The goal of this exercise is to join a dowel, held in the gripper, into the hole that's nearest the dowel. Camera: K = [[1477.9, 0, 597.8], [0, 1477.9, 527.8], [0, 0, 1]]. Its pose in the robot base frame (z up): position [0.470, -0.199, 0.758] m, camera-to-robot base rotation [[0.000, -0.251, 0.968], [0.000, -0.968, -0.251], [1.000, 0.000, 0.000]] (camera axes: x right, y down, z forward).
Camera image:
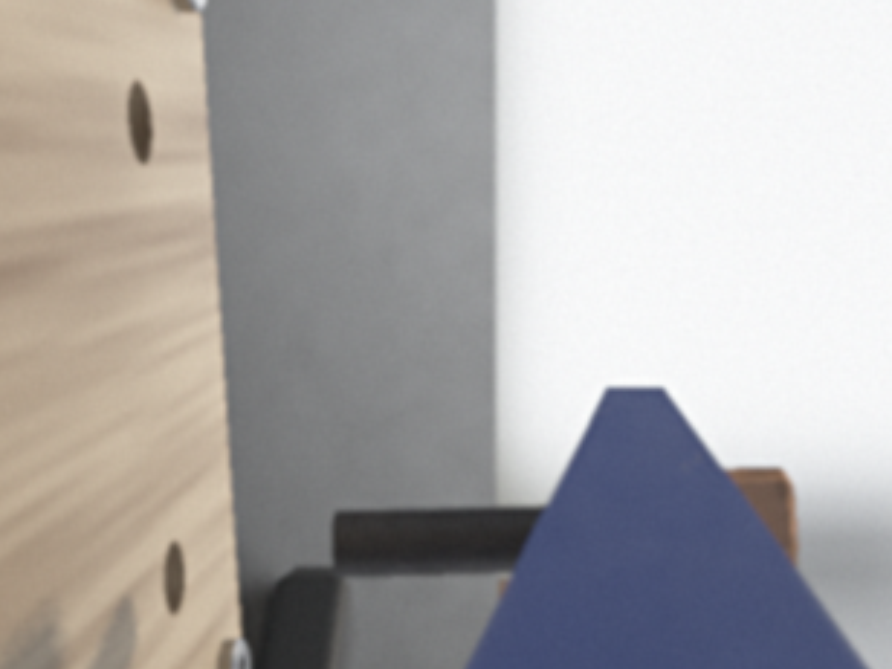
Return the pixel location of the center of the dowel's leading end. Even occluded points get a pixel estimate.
(337, 544)

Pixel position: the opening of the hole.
(174, 577)

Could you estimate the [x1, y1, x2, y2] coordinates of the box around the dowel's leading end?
[331, 510, 344, 578]

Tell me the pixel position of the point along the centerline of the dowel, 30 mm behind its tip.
(781, 531)

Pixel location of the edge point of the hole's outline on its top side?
(174, 539)

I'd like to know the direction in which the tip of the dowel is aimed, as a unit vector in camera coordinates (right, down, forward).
[-1.00, 0.03, 0.01]

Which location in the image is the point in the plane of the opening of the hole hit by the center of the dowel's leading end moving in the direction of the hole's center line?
(163, 544)

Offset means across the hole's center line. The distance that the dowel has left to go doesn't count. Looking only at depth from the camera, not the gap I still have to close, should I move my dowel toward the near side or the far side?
Toward the far side.

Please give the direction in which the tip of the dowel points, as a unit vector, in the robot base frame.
[0.01, -0.03, -1.00]

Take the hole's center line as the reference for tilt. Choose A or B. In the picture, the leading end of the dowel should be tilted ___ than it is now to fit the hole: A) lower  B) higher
B

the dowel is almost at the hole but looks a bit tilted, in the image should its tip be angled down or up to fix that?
its tip should be angled up.

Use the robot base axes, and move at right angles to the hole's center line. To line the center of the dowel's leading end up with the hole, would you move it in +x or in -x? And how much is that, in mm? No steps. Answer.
+x, 2.0 mm

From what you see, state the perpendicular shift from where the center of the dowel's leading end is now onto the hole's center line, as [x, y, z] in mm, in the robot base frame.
[2.0, -3.0, 0.0]

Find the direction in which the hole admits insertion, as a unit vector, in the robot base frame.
[0.00, 0.00, -1.00]

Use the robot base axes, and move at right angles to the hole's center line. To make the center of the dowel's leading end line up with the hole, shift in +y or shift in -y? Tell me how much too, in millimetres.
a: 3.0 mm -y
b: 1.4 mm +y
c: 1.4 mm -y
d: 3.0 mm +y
a

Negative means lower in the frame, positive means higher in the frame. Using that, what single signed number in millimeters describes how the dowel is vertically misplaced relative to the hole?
+2.3 mm

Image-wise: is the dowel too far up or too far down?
Too far up
